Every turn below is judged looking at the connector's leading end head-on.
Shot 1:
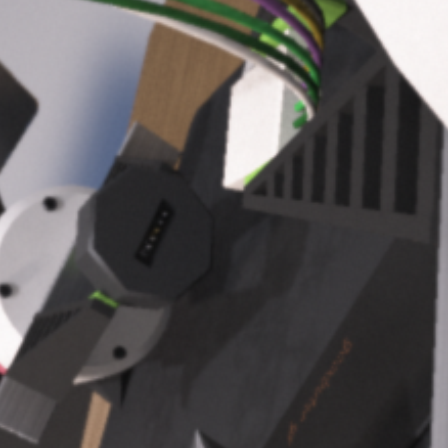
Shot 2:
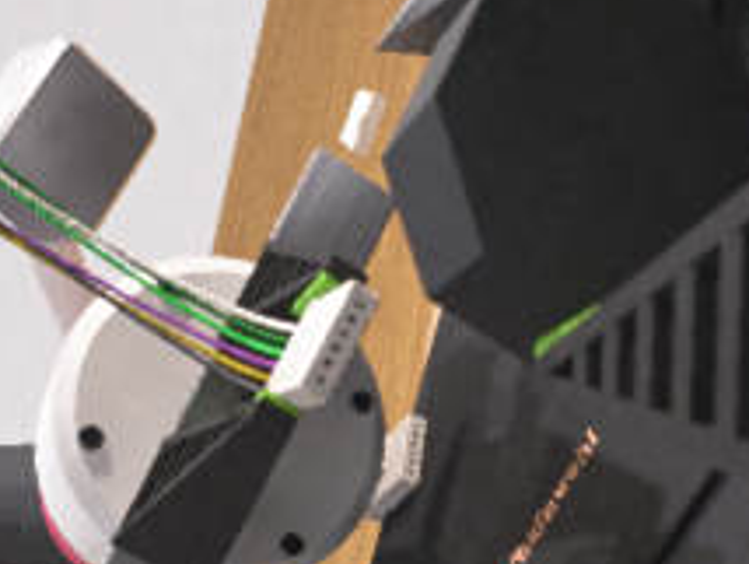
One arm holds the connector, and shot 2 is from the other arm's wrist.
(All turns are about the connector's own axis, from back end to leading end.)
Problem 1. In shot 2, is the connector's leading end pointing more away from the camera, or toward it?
Toward
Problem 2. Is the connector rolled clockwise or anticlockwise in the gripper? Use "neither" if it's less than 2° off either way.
neither
